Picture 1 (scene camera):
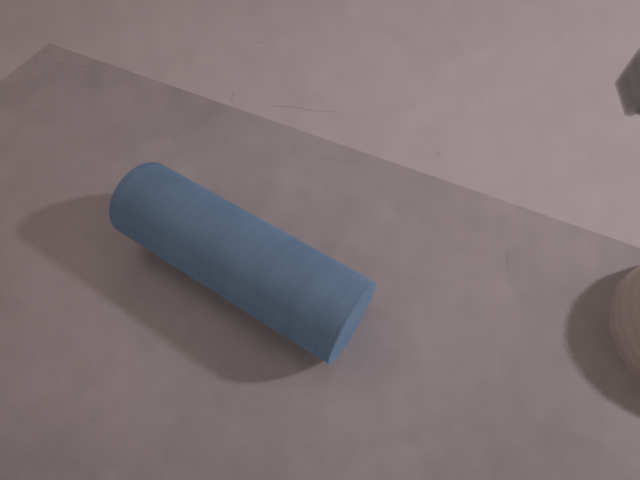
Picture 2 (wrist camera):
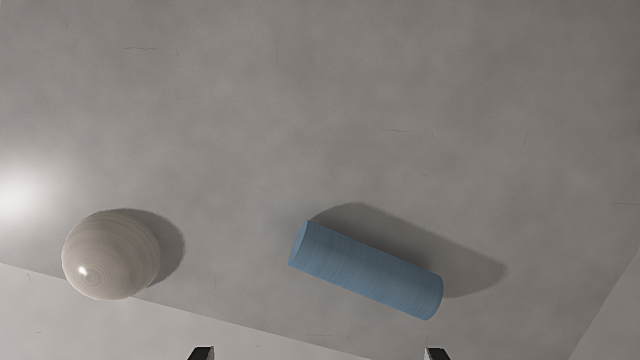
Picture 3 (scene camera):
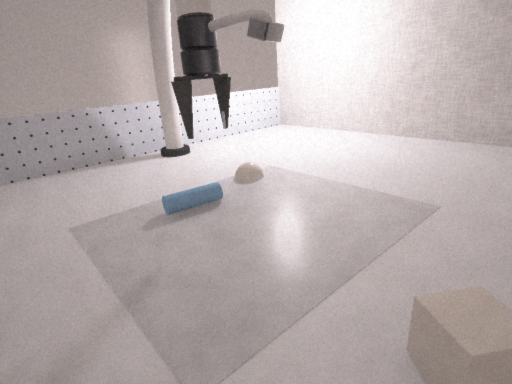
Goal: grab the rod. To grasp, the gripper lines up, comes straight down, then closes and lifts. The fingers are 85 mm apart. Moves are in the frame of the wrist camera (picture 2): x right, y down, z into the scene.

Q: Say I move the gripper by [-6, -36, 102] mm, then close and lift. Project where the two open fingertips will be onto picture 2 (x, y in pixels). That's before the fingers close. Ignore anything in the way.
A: [246, 230] and [374, 231]

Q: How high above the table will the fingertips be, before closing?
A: 20 mm

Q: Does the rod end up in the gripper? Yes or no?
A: No

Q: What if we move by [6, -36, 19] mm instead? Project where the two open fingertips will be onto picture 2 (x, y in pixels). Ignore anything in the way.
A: [238, 253] and [426, 254]

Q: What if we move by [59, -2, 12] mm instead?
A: [356, 335] and [551, 336]
